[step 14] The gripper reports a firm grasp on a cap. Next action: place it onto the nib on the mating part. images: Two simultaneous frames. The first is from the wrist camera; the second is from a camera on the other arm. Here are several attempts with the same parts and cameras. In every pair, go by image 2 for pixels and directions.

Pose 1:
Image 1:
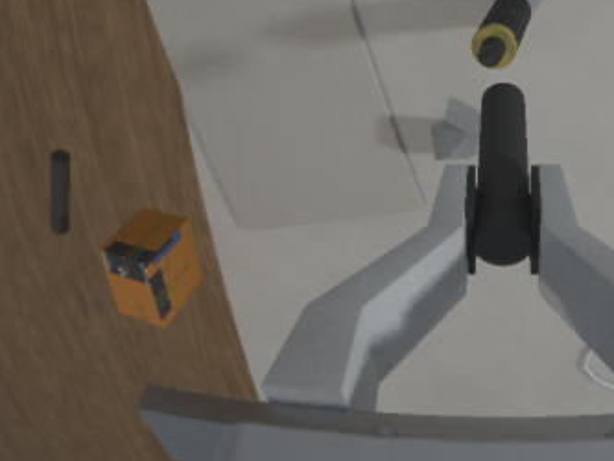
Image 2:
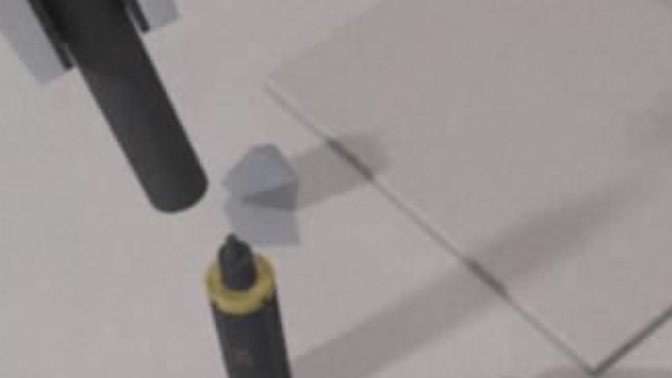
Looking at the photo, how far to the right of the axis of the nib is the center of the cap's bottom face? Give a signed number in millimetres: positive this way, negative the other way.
-8
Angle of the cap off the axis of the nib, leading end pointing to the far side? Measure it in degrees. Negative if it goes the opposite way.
-6
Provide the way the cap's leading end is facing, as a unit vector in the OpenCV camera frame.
[0.21, 0.53, 0.82]

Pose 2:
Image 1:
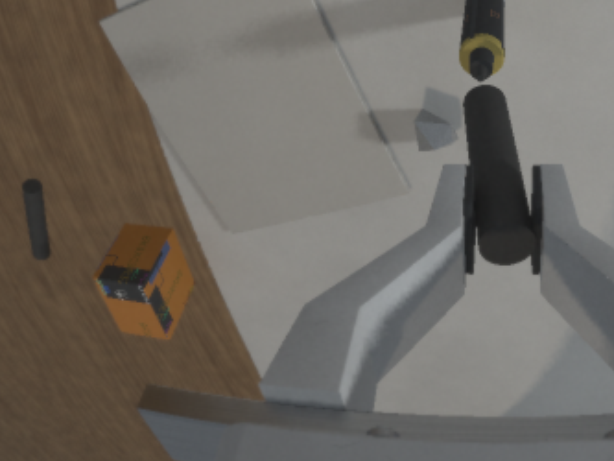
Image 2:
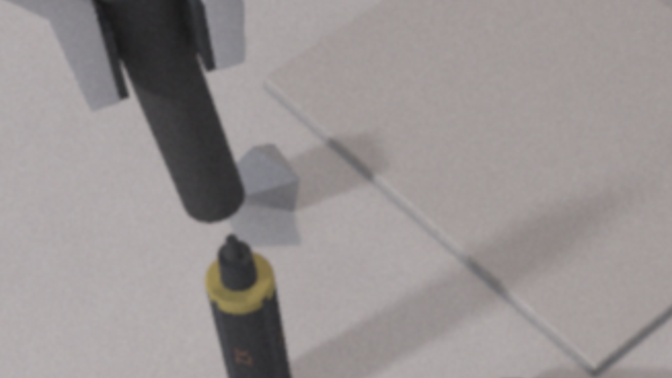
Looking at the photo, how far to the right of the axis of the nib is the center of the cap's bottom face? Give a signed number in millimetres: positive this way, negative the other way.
-2
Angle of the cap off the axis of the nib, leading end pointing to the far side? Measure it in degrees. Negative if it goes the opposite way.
2
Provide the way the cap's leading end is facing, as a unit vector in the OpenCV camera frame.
[0.11, 0.43, 0.89]

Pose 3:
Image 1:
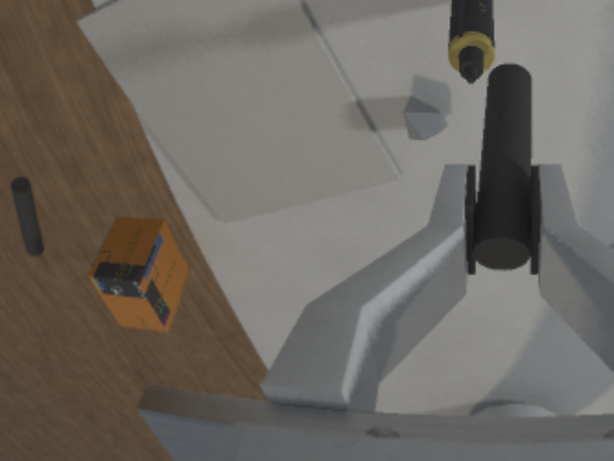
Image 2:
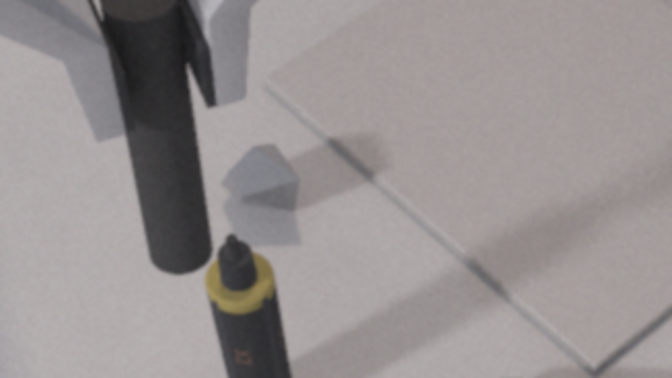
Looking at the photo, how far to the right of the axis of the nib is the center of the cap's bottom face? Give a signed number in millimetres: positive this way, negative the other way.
-10
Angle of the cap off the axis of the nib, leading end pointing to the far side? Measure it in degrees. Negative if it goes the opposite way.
-6
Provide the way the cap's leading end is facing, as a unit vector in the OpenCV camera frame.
[-0.02, 0.58, 0.82]

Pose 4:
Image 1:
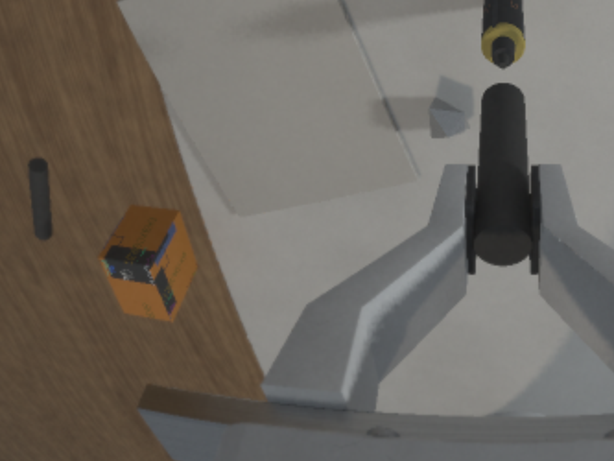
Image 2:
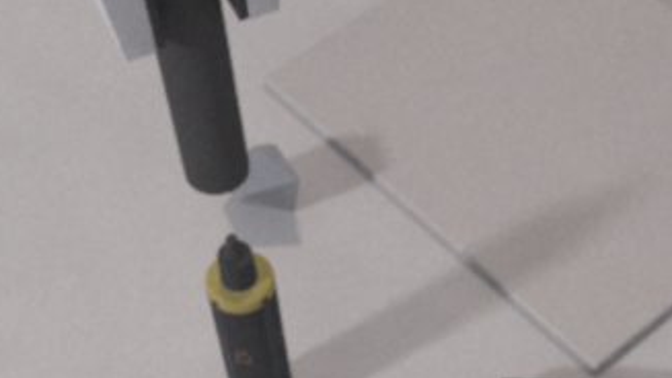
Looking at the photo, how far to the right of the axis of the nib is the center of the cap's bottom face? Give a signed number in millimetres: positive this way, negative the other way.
0
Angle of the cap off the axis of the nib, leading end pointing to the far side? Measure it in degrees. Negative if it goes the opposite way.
0
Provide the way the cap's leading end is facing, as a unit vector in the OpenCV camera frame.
[0.01, 0.49, 0.87]

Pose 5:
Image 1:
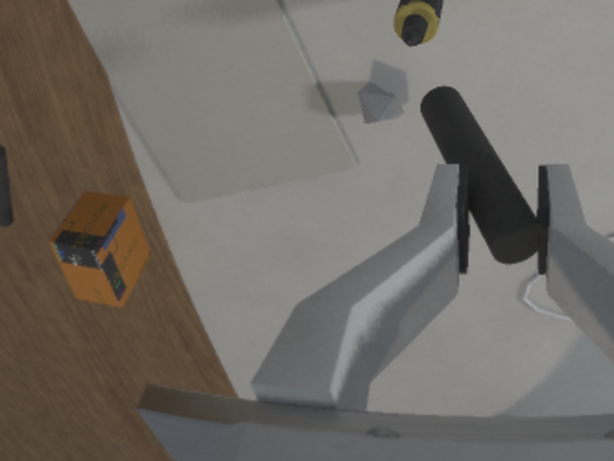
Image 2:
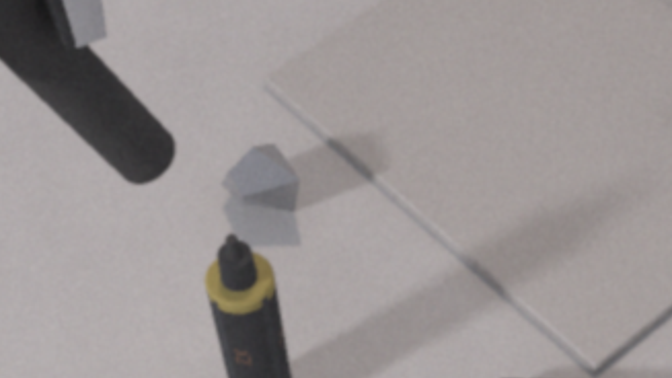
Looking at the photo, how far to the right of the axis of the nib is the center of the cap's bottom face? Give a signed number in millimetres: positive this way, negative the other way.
-12
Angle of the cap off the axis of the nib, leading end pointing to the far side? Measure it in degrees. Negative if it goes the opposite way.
3
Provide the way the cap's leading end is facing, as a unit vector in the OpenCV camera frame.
[0.34, 0.33, 0.88]
